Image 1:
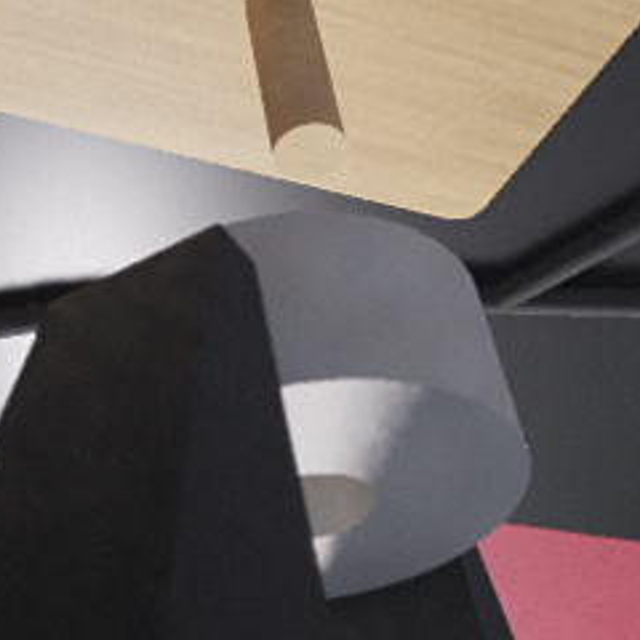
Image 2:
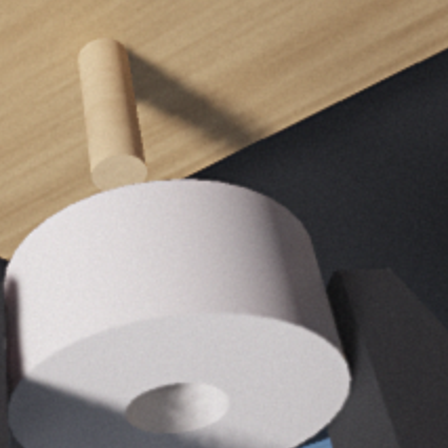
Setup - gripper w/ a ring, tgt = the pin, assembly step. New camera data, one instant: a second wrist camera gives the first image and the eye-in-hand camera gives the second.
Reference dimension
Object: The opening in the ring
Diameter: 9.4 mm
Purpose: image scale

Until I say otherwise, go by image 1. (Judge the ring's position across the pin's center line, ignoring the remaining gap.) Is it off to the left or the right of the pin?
left
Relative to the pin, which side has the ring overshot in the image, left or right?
Left
